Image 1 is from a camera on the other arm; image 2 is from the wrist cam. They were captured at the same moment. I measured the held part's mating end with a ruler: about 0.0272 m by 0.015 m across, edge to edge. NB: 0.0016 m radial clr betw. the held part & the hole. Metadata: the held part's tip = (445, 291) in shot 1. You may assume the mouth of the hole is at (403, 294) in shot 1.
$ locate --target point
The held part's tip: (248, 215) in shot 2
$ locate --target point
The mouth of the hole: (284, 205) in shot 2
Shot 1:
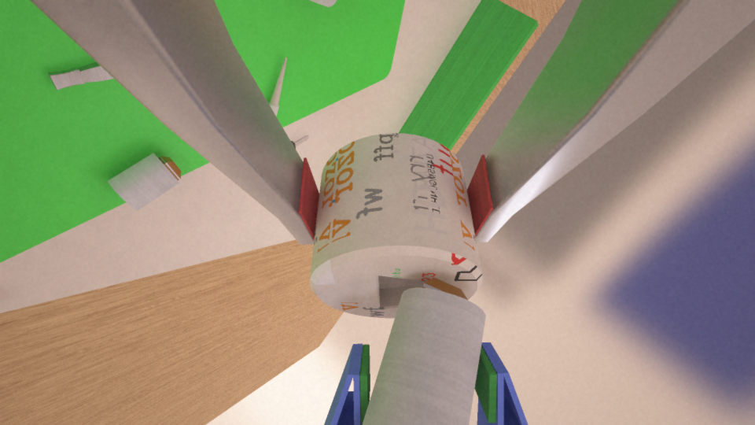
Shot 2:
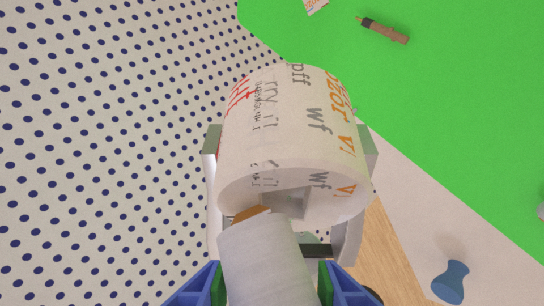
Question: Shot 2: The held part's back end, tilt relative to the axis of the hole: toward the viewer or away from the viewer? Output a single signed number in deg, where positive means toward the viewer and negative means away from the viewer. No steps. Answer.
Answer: 0
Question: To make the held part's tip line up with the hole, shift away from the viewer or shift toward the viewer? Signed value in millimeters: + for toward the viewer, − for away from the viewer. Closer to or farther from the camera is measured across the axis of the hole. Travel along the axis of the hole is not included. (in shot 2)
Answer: 6.4
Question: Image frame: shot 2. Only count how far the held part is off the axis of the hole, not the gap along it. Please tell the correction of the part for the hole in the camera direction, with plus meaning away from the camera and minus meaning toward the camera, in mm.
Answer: -6.4 mm
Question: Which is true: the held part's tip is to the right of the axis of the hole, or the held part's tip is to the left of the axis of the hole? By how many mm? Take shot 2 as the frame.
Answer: 14.1 mm left
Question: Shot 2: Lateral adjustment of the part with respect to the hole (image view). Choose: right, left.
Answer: Right
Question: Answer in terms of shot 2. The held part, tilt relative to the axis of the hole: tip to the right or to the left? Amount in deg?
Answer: 18° left
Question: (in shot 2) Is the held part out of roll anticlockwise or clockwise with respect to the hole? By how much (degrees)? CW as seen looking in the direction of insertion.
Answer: 0°
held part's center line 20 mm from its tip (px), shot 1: (432, 348)
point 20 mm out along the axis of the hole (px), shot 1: (406, 351)
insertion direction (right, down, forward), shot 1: [-0.01, -0.82, 0.57]
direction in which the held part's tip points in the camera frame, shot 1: [0.31, -0.78, 0.55]
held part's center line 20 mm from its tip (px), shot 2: (263, 265)
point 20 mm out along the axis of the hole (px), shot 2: (285, 259)
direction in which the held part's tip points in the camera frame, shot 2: [-0.32, -0.78, 0.54]
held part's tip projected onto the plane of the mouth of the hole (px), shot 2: (248, 211)
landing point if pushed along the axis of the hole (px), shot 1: (444, 287)
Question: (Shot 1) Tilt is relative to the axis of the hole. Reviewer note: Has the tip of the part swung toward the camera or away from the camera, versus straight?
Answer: The tip has swung 3° away from the camera.
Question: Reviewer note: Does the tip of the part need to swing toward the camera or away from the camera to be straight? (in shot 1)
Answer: The tip needs to swing 3° toward the camera.
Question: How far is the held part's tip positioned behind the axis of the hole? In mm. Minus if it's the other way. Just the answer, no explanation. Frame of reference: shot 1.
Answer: -4.4
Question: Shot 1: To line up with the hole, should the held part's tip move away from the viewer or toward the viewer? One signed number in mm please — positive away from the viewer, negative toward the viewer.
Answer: 4.4
